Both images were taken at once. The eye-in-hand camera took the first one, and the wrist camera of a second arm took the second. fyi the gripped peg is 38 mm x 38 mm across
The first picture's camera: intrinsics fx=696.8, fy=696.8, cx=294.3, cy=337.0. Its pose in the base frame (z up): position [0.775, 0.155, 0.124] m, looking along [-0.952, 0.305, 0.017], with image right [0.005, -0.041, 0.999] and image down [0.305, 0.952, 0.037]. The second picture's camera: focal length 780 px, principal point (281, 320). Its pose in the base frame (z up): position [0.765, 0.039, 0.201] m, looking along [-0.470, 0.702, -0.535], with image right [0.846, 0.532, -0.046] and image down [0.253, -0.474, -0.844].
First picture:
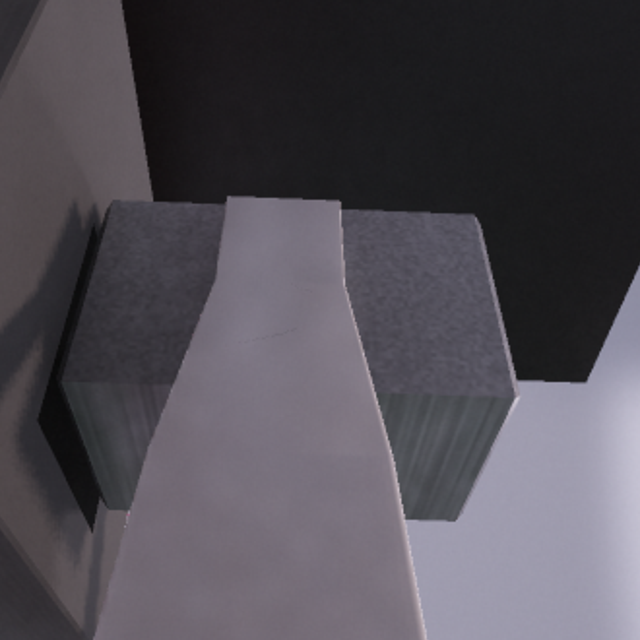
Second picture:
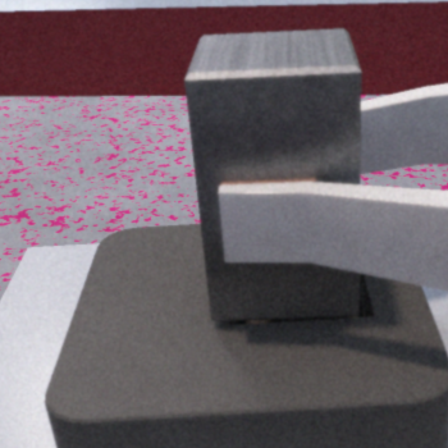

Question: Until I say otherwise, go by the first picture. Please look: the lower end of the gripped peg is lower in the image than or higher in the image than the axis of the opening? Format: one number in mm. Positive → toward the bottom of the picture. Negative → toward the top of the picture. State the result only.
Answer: -4.3
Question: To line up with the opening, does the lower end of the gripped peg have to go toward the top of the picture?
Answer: no
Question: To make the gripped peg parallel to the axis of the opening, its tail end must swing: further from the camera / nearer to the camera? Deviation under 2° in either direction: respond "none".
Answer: none
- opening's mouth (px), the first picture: (93, 382)
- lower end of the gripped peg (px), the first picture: (104, 357)
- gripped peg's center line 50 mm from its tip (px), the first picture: (393, 368)
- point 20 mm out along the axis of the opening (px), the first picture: (209, 386)
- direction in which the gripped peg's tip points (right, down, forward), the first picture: [-1.00, -0.04, -0.02]
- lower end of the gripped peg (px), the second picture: (284, 284)
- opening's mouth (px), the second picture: (297, 284)
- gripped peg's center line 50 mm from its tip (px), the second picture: (276, 106)
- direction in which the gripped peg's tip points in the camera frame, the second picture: [0.05, 0.84, 0.54]
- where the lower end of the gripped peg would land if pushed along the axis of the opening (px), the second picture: (285, 289)
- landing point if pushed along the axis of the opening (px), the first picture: (94, 357)
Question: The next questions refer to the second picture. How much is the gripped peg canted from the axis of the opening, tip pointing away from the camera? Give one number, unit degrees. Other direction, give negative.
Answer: 0
